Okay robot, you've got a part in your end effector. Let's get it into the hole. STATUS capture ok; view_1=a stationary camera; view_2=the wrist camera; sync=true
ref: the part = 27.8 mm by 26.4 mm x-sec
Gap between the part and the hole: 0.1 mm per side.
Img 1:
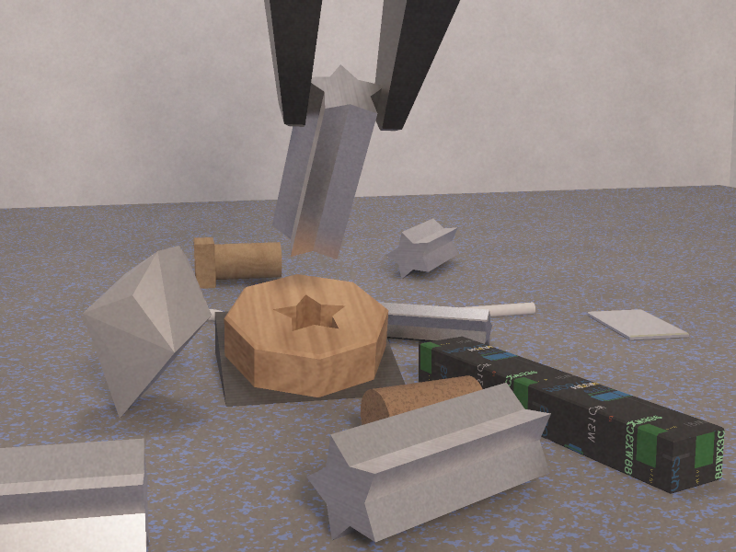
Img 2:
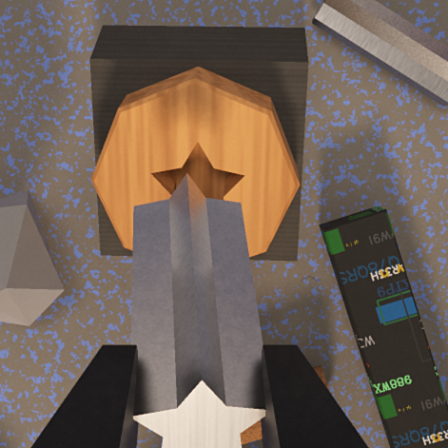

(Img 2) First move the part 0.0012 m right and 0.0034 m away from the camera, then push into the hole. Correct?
No. Swing the part's tail end 10° left and 15° toward the camera, pivoting on its tip. Then make that move, and guide it straight in.
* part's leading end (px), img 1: (310, 236)
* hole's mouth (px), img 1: (311, 313)
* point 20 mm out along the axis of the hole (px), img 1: (312, 267)
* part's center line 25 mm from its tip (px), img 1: (323, 183)
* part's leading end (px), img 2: (187, 217)
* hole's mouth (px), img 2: (197, 188)
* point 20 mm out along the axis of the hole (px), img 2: (192, 214)
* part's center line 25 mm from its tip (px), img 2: (192, 284)
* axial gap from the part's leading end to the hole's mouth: 0.0311 m
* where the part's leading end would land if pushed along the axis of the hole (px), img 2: (195, 177)
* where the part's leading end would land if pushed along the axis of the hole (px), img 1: (308, 309)
